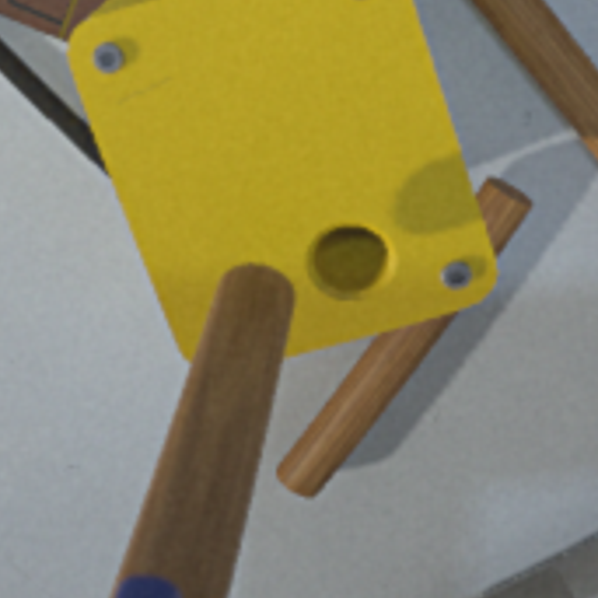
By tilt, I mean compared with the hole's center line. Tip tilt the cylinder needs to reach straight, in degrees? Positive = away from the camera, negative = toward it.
+9°

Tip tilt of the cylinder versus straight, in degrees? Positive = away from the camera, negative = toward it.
-9°

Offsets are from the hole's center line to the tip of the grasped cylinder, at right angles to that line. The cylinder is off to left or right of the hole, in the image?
Left

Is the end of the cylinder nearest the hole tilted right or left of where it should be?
right

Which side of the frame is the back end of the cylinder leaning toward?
Left
